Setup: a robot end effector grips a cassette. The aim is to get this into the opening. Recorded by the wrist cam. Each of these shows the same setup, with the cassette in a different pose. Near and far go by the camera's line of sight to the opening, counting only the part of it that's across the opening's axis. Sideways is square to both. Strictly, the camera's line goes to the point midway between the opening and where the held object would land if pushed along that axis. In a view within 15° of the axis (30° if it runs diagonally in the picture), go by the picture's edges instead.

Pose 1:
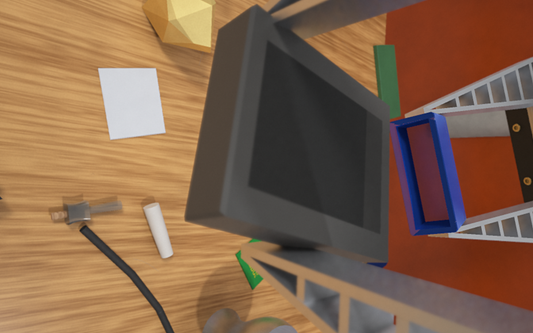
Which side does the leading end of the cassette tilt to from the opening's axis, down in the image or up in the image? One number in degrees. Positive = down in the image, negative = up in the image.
20

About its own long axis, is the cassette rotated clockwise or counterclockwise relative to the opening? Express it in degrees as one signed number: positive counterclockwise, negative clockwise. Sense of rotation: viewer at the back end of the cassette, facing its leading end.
-2

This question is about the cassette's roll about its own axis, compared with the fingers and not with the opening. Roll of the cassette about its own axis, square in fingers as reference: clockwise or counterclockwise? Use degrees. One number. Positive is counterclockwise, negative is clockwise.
12

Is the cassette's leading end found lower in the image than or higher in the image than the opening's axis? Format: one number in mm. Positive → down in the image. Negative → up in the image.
-3

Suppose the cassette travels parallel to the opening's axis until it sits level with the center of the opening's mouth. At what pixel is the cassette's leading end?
(422, 169)

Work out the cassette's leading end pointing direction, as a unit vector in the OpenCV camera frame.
[0.72, 0.30, 0.63]

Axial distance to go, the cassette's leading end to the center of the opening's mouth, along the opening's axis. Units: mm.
Can't tell exactly when looking along the axis: probably 54 to 74 mm. A side view would help.

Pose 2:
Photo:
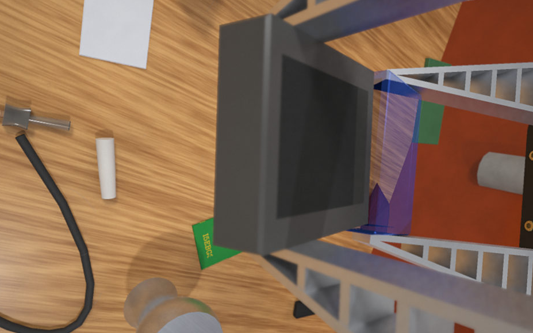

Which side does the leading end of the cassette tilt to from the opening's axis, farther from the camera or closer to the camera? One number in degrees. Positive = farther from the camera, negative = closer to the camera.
8

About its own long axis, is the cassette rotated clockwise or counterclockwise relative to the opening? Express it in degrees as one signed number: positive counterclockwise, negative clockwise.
0

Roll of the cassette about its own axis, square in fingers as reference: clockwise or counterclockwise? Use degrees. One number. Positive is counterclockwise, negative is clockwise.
0

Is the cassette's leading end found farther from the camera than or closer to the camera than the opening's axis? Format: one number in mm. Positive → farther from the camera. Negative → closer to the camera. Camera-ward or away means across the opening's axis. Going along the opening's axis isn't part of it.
-2

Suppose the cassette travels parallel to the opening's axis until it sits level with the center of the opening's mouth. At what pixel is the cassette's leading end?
(360, 151)

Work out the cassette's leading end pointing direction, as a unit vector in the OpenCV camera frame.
[0.58, 0.00, 0.81]

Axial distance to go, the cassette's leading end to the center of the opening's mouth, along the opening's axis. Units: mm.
6 mm

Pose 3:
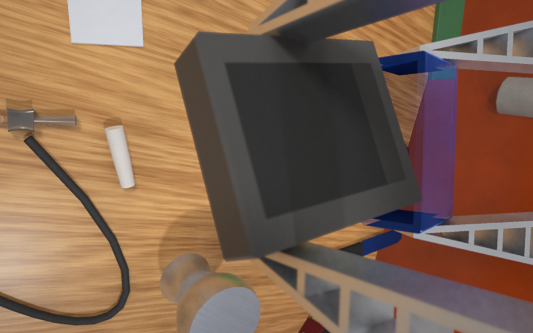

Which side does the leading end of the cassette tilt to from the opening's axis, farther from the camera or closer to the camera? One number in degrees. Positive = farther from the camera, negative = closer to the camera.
-12

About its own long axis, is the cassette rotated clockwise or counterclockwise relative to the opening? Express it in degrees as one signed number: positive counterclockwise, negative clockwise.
18

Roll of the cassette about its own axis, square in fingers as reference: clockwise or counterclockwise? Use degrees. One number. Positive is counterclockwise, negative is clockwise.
16

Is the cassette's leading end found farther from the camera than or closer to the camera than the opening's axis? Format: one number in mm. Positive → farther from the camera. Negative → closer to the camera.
0

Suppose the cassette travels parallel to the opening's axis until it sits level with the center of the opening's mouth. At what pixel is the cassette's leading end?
(391, 127)

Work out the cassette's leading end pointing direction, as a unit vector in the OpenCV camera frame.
[0.80, -0.16, 0.58]

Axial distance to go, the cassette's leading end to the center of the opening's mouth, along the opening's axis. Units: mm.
8 mm

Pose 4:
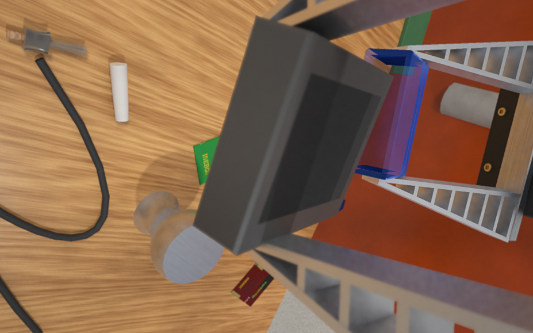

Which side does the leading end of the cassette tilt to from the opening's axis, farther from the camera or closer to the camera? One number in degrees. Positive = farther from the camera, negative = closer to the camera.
2

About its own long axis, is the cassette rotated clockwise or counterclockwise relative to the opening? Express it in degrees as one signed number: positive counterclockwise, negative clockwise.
-12

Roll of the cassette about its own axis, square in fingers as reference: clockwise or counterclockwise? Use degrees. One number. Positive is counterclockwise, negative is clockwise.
-22

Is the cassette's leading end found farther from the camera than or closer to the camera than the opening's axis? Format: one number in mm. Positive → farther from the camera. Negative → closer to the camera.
-8

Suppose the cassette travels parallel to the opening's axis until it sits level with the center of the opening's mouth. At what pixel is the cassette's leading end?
(388, 145)

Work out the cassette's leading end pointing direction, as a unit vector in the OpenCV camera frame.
[0.53, -0.06, 0.84]

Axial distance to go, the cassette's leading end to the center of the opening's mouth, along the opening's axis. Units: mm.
45 mm

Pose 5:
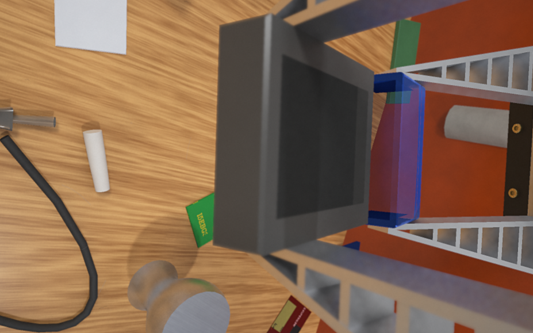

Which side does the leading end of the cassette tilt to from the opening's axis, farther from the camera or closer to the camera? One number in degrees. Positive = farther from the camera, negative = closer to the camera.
0

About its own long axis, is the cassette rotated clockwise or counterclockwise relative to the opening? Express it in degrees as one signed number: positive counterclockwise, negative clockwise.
0

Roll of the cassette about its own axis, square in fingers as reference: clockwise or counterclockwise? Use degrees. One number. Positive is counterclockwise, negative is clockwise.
0

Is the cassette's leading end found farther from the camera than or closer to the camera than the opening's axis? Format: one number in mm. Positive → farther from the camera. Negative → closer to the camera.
0

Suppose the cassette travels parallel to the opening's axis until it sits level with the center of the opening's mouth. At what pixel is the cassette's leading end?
(371, 150)

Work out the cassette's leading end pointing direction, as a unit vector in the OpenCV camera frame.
[0.58, 0.00, 0.81]

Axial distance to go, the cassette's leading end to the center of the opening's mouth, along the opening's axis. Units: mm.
18 mm

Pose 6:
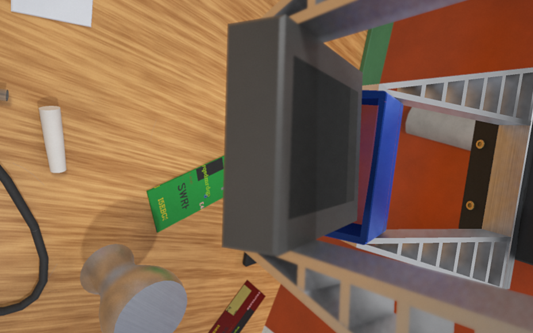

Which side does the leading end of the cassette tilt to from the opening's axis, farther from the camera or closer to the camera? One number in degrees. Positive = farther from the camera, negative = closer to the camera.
1

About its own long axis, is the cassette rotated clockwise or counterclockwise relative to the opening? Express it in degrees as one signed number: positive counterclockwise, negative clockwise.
5

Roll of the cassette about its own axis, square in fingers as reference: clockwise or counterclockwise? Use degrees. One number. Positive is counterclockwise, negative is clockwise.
0

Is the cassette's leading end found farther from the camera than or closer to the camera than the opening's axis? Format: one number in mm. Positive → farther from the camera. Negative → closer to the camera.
-1

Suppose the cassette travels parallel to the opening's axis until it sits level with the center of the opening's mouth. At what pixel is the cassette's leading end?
(351, 148)

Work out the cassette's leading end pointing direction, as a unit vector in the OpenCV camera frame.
[0.48, -0.02, 0.88]

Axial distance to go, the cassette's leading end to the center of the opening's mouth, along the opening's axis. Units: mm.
12 mm

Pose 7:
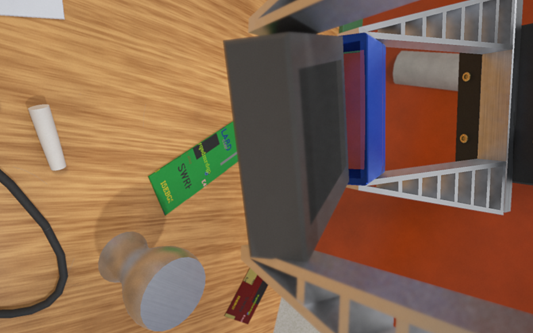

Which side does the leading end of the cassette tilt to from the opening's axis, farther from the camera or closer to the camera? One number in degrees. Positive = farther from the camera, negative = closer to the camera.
7

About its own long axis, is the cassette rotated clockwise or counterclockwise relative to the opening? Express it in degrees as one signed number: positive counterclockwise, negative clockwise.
0

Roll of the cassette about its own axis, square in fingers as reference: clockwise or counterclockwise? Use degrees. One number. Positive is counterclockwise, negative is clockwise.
2

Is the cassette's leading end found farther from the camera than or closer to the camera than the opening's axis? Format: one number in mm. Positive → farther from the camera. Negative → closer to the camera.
0

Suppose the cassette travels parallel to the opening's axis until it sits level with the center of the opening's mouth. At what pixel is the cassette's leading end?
(340, 112)

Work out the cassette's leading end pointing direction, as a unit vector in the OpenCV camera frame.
[0.35, -0.29, 0.89]

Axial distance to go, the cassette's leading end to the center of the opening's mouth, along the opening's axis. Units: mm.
15 mm

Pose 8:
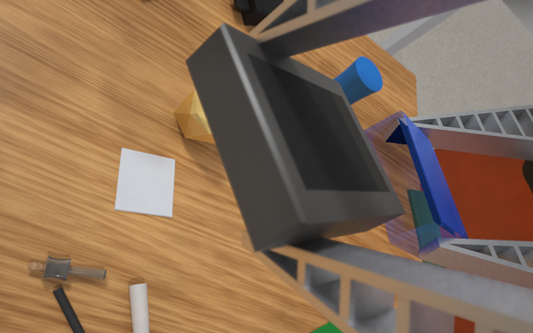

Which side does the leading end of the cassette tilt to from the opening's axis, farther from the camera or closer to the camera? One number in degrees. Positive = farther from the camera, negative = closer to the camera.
18

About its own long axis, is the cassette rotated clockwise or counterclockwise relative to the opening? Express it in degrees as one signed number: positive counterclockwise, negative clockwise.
4

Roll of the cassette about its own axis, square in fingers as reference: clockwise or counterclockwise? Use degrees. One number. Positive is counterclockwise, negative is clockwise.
31

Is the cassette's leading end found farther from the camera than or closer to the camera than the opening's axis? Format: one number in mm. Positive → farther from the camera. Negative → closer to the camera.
-9

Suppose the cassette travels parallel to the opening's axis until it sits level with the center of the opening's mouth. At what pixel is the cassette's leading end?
(404, 193)

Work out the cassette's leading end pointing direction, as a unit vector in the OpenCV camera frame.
[0.59, 0.05, 0.80]

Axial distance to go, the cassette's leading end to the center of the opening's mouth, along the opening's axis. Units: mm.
37 mm
